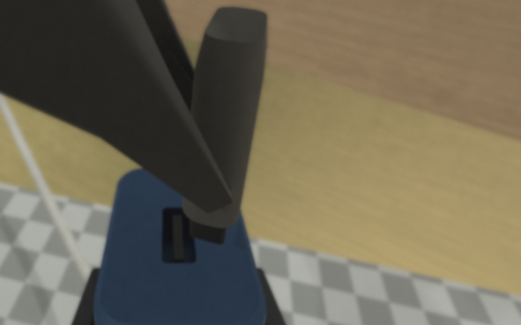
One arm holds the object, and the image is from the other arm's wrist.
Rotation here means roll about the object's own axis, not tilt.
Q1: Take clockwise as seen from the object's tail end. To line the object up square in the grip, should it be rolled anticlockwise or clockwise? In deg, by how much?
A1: Anticlockwise, 16 deg
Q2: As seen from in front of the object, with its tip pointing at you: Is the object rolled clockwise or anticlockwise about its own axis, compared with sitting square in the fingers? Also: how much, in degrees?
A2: Anticlockwise, 16 deg
